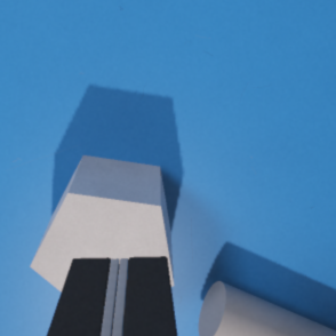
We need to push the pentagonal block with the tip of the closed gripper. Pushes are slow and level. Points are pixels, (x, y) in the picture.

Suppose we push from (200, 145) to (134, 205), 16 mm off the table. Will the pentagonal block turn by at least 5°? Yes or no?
No
